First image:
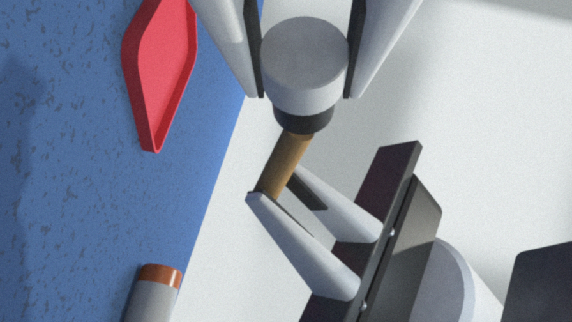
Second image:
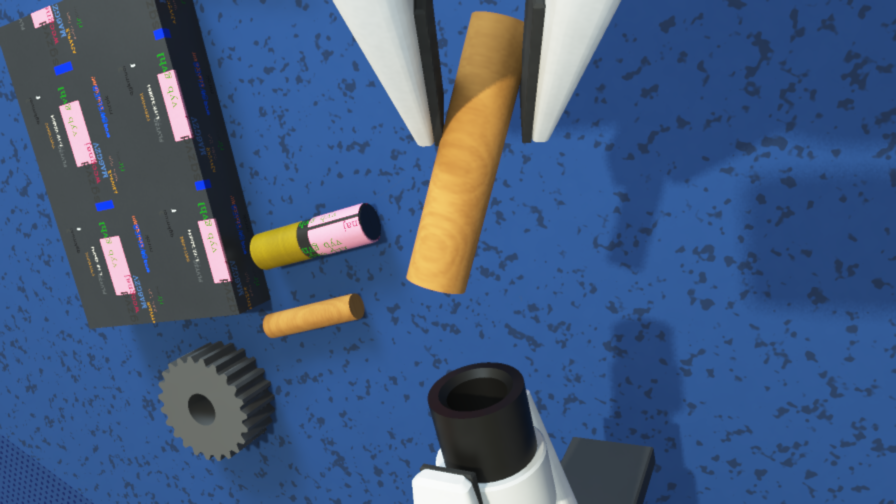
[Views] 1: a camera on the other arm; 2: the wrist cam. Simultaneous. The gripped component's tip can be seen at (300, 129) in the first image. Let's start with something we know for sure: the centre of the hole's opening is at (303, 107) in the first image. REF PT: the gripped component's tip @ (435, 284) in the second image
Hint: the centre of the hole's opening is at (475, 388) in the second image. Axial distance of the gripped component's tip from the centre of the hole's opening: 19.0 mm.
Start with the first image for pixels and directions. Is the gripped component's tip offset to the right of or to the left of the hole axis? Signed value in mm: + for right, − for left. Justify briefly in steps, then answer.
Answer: Tip at (300, 129), hole at (303, 107)
Gap along the axis ≈ 19.0 mm
Pushed straight in, it lands at (299, 97)
Its miss has a component of 3.3 px left
Scale that way ≈ 3.68 px/mm
Offset = 3.3 / 3.68 = 0.9 mm
Answer: -0.9
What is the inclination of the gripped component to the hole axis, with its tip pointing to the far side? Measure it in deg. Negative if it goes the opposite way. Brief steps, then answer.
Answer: Tip at (300, 129)
30 mm back along its center line: (270, 184)
If it were straight, that would be at (300, 165)
The difference has a component of 23.0 px to the near side
At about 2.47 px/mm, that's 23.0 / 2.47 = 9.3 mm
Its rear end leans asin(9.3 / 30) = 18° that way, so its tip points to the far side
Answer: 18
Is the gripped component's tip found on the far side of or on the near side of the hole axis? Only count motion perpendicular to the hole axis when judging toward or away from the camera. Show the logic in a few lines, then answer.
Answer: The first image: tip at (300, 129), hole at (303, 107)
The second image: tip at (435, 284), hole at (475, 388)
Let g be the gap along the axis, d the offset away from the first image's camera, and s the offset to the right in the first image
s ≈ -0.9 mm
In the first image it looks 6.8 mm out along the axis: 0.51 g - 0.86 d - 0.01 s = 6.8
In the second image it looks 17.5 mm out along the axis: 0.85 g + 0.29 d - 0.44 s = 17.5
Solving: g = 19.0 mm, d = 3.4 mm
Answer: far side
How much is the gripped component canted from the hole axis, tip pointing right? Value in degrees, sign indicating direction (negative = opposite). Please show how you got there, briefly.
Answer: Tip at (300, 129)
30 mm back along its center line: (270, 184)
If it were straight, that would be at (300, 165)
The difference has a component of 29.1 px left
At about 2.64 px/mm, that's 29.1 / 2.64 = 11.0 mm
Its rear end leans asin(11.0 / 30) = 22° that way, so its tip points right
Answer: 22
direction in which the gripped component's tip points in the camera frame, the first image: [0.34, -0.63, -0.70]
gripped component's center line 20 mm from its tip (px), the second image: (466, 163)
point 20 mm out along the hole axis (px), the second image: (449, 280)
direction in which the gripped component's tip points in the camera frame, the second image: [-0.25, 0.96, 0.15]
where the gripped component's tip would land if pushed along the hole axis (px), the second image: (460, 383)
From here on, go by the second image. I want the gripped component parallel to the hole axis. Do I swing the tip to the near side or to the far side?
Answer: far side
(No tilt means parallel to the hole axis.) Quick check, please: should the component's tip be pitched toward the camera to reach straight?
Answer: No
